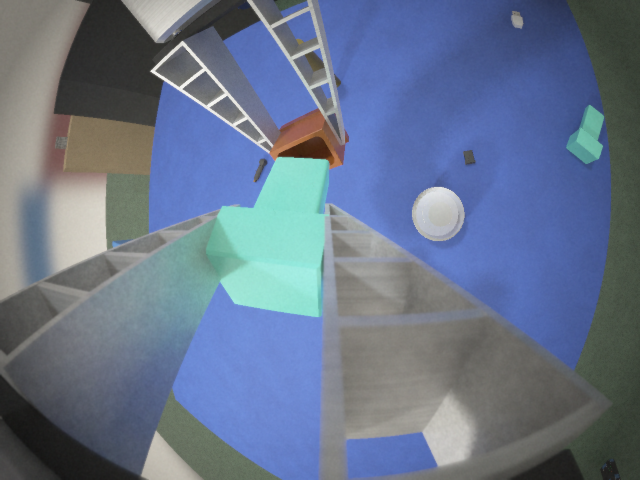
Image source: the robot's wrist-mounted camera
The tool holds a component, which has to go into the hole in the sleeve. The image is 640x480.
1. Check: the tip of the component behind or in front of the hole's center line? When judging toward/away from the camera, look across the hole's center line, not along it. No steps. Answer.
in front
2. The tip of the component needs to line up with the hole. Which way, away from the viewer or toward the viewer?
away
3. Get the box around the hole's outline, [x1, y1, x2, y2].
[274, 134, 337, 180]
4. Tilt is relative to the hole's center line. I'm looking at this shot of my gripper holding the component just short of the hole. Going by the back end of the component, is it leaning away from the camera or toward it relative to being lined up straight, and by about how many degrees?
Away from the camera, 2°
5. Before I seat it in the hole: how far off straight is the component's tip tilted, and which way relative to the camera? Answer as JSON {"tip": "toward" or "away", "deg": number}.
{"tip": "toward", "deg": 2}
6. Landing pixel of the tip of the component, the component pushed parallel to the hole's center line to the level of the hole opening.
[308, 153]
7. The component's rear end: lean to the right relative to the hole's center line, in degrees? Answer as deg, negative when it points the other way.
0
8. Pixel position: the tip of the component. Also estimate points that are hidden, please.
[303, 170]
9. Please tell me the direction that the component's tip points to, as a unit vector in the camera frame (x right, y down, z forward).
[0.14, -0.77, 0.62]
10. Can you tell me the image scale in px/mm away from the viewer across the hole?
1.5
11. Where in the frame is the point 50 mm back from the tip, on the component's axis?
[277, 251]
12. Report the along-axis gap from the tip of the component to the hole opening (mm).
18.0 mm
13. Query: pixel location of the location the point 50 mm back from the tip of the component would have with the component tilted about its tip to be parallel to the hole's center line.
[279, 248]
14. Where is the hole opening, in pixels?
[305, 158]
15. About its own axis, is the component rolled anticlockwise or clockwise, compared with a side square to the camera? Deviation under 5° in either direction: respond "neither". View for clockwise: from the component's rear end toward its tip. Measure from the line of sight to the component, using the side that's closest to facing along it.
anticlockwise
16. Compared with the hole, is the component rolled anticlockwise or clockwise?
clockwise
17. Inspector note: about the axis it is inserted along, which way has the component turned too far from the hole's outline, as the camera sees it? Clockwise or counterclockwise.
clockwise
